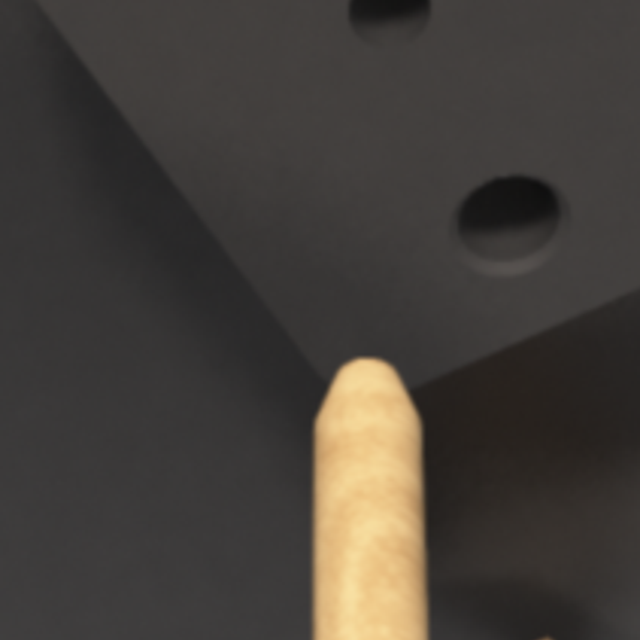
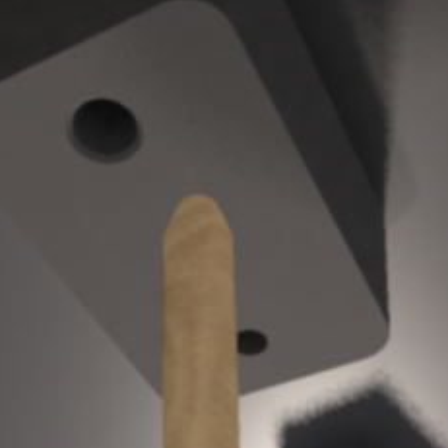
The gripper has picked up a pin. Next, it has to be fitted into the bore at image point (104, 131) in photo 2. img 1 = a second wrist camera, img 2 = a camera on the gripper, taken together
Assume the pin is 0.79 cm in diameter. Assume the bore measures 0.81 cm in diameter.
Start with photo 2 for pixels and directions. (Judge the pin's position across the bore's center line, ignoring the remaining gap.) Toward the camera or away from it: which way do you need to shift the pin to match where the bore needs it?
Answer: Away
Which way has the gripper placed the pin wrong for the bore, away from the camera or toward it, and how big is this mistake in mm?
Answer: Toward the camera, 2.5 mm.
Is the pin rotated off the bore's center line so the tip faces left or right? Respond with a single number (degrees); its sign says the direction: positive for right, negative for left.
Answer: -3
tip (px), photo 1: (367, 384)
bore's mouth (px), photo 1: (509, 226)
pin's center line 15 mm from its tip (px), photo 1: (369, 540)
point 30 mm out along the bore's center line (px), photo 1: (553, 529)
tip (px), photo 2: (197, 211)
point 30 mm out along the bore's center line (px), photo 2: (80, 314)
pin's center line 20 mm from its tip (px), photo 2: (199, 347)
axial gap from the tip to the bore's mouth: 14.5 mm
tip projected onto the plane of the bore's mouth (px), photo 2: (203, 127)
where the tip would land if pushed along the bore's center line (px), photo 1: (354, 245)
